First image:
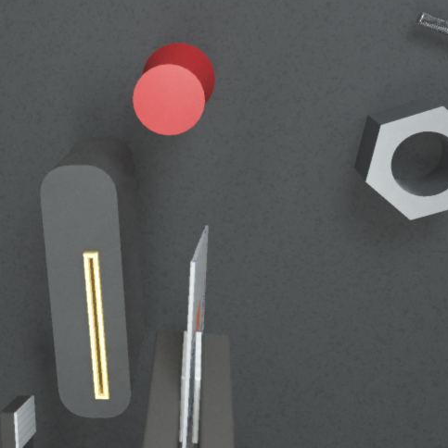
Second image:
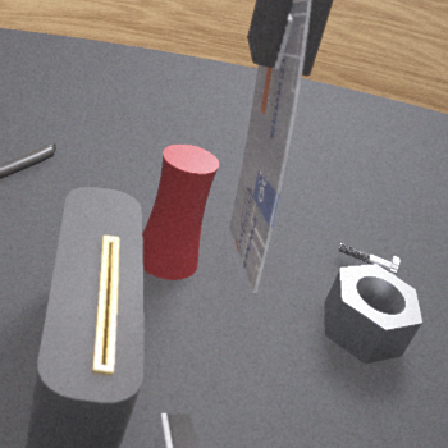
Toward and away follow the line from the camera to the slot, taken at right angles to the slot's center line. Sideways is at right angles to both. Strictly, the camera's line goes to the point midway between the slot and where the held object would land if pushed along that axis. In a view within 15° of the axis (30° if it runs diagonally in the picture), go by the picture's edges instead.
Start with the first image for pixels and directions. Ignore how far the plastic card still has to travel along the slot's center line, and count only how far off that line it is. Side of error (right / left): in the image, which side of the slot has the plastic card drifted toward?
Right

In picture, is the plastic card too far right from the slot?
Yes

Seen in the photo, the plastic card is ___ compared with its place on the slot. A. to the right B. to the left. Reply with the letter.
A

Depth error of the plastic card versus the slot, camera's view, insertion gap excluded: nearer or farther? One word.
nearer

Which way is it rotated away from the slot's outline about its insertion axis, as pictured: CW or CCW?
CW

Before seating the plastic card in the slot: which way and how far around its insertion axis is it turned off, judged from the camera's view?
clockwise 5°

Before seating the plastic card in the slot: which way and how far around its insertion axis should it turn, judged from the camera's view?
counterclockwise 5°

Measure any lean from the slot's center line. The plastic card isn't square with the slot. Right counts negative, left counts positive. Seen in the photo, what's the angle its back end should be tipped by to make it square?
-4°

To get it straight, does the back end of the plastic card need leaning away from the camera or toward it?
Away from the camera

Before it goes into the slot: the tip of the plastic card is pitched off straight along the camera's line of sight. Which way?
Away from the lens

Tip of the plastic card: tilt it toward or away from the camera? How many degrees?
Toward, 15°
